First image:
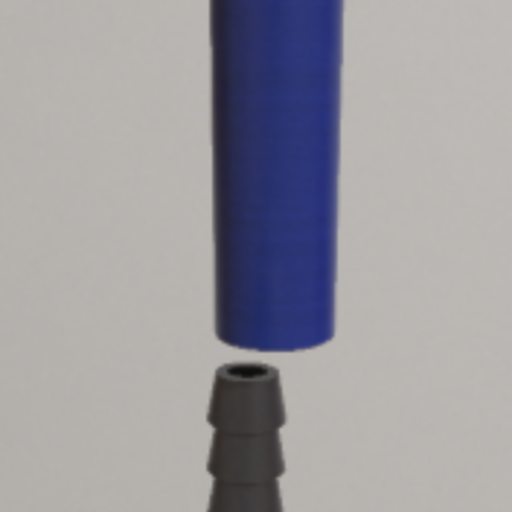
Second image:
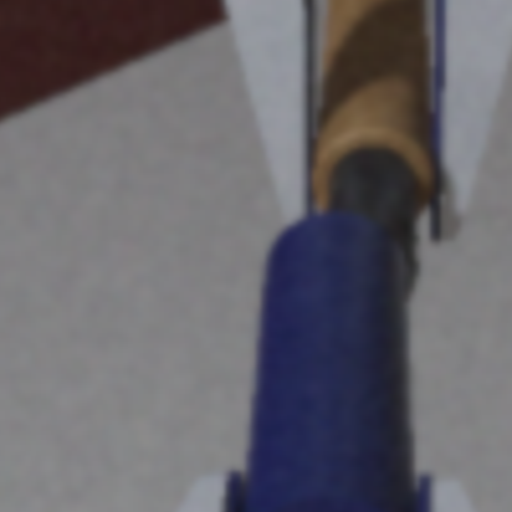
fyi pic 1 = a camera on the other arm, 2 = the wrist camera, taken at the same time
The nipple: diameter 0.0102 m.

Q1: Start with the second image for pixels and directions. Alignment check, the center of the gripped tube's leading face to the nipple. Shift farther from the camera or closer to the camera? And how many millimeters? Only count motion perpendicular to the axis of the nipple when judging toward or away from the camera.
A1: 6.2 mm farther

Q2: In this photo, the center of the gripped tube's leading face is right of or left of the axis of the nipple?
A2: left

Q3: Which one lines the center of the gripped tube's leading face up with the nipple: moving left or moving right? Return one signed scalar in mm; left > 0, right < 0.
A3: -3.6

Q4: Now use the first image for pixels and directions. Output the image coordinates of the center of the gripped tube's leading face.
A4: (274, 334)

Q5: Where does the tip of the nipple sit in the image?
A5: (247, 371)

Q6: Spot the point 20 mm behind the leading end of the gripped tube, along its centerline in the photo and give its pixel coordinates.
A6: (275, 159)

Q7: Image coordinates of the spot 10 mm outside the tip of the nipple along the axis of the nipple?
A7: (248, 292)

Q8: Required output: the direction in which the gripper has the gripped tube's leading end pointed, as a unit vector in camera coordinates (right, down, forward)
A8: [0.00, 0.92, 0.39]

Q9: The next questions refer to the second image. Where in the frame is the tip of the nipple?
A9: (370, 298)

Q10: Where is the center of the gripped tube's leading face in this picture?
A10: (335, 274)

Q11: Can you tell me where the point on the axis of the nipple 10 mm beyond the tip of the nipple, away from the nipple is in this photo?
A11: (368, 347)

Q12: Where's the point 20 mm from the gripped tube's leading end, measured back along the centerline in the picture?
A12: (332, 378)

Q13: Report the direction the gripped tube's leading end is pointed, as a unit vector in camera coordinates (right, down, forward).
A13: [0.03, -0.48, 0.88]

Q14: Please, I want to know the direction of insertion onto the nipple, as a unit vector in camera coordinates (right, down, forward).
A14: [0.04, -0.49, 0.87]

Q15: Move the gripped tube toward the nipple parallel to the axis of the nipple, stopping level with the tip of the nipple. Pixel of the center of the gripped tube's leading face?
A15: (337, 243)

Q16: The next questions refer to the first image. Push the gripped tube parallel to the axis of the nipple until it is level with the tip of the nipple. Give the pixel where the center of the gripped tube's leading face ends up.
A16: (273, 388)

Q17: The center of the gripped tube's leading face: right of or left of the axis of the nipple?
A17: right

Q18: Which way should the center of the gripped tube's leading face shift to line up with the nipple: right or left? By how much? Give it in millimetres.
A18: 3.2 mm left

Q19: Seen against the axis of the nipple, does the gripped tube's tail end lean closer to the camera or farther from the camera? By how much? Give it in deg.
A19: 1° closer
